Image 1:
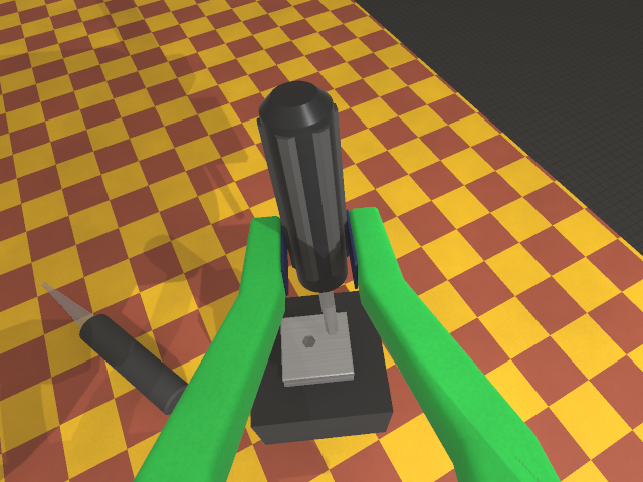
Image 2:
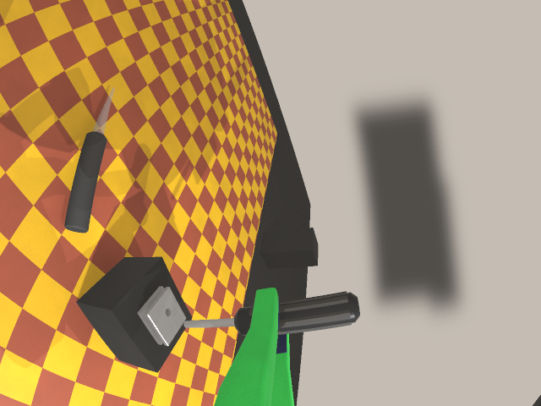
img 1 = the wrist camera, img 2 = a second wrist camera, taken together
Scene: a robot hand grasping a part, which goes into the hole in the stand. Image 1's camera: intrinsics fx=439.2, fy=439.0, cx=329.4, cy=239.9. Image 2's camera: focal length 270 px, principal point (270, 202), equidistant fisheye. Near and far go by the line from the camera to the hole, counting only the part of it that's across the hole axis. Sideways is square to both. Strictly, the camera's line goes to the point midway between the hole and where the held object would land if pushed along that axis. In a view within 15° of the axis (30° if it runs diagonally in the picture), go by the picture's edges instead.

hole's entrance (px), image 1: (309, 341)
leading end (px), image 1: (332, 330)
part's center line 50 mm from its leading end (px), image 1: (318, 247)
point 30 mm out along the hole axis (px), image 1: (303, 308)
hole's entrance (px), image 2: (168, 312)
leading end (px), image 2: (185, 324)
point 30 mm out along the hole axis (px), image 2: (210, 316)
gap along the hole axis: 8.3 mm
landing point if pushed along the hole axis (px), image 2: (174, 322)
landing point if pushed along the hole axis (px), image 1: (332, 338)
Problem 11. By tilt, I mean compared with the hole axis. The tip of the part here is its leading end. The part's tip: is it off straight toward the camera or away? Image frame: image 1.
Toward, by 7°.
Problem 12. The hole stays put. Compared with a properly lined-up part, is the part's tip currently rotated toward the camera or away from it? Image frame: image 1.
The tip is rotated 7° toward the camera.
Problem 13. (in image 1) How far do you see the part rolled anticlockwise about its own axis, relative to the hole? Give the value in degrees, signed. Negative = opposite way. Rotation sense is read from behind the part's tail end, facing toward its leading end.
0
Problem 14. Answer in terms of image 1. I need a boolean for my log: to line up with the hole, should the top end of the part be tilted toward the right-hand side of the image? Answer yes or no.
yes
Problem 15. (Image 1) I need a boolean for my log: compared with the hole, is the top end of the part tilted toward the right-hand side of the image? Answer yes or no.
no
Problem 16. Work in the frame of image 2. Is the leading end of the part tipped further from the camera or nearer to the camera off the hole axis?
nearer
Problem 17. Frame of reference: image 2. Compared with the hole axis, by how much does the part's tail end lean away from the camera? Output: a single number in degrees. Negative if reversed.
+3
